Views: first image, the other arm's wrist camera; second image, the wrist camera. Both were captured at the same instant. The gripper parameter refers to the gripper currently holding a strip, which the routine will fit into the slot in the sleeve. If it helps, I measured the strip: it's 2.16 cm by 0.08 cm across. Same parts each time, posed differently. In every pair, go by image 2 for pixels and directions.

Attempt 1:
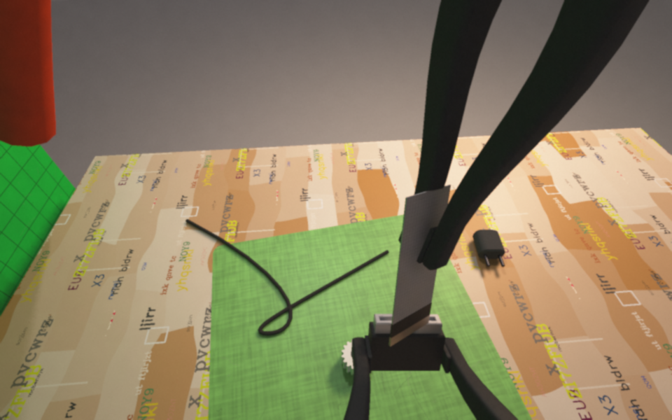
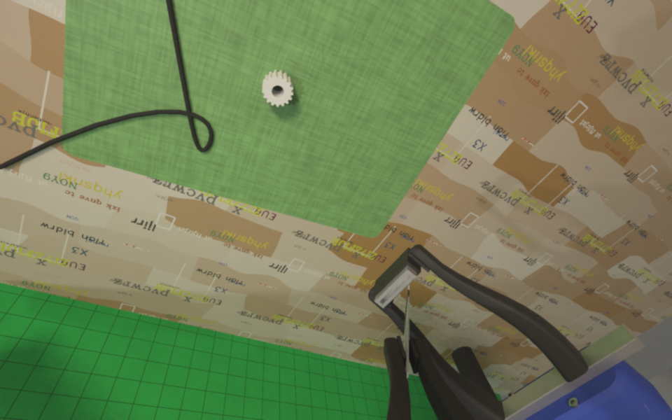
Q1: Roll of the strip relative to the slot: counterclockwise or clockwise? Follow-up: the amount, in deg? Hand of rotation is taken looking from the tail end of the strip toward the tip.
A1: 36° counterclockwise
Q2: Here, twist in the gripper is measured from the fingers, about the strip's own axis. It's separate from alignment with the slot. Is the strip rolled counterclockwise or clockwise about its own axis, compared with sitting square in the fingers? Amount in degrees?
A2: 1° counterclockwise
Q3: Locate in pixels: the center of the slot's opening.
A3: [394, 289]

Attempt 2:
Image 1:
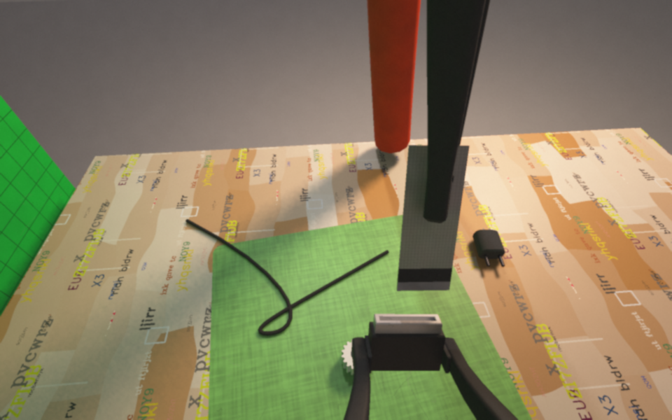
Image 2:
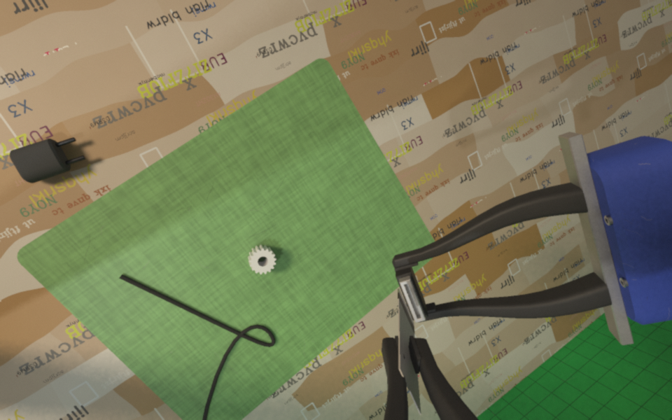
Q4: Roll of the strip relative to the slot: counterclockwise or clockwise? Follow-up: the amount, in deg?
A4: 2° counterclockwise
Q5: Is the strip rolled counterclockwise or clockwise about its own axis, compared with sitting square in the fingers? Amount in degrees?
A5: 26° counterclockwise
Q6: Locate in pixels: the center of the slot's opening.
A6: [412, 301]

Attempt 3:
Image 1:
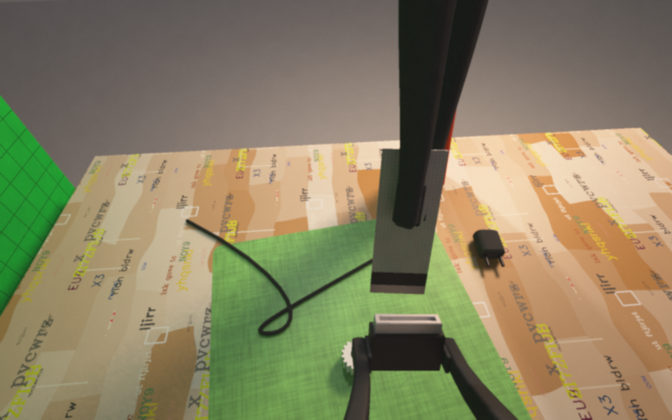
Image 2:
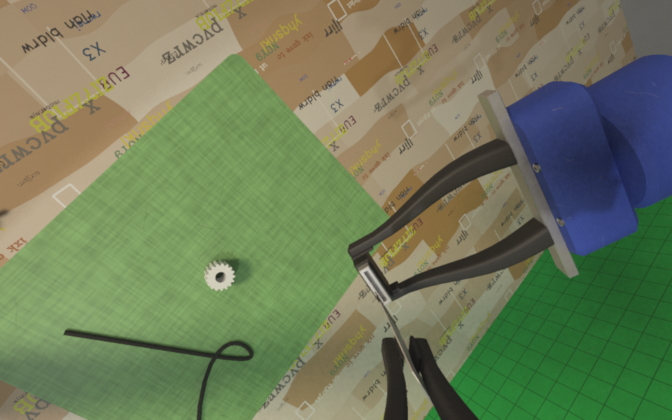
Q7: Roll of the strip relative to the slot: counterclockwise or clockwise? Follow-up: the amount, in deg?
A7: 2° clockwise
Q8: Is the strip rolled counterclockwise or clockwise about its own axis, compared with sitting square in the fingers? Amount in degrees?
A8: 32° counterclockwise
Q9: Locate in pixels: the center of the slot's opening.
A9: [376, 287]

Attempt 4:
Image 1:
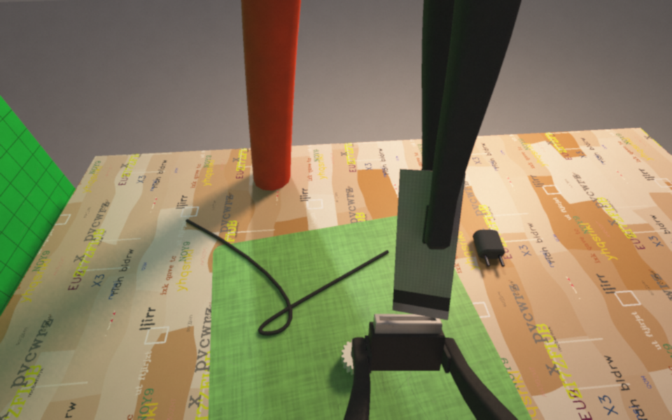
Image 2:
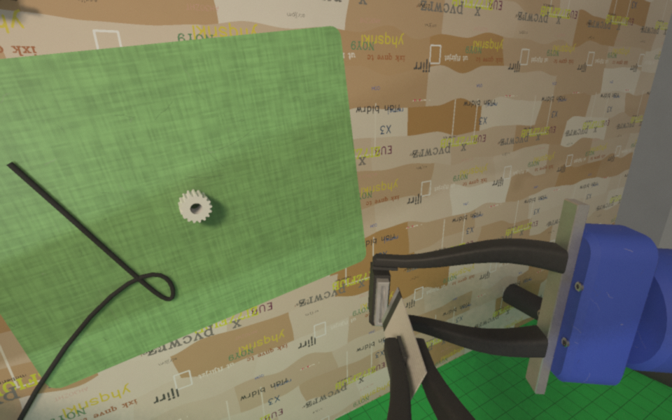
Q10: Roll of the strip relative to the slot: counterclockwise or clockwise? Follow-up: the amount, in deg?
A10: 19° clockwise
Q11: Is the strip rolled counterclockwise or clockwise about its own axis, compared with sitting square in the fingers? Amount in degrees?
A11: 19° clockwise
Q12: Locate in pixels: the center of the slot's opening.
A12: [382, 305]
